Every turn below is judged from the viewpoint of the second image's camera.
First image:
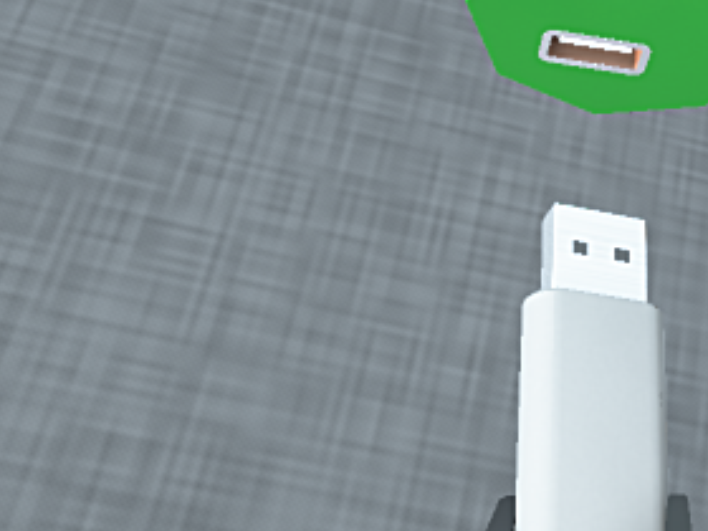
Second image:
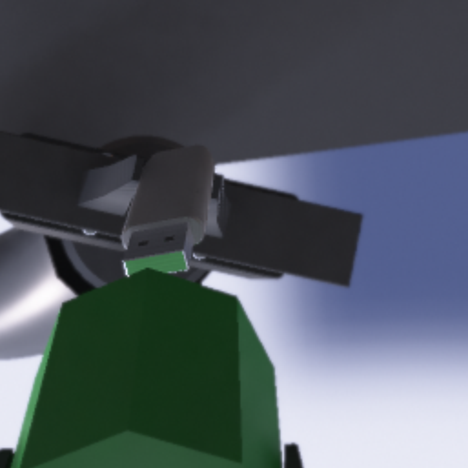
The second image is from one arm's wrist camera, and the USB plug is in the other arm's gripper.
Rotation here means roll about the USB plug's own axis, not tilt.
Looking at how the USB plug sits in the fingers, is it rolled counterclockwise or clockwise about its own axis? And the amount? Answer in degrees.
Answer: 27.2° counterclockwise
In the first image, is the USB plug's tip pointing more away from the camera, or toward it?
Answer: away
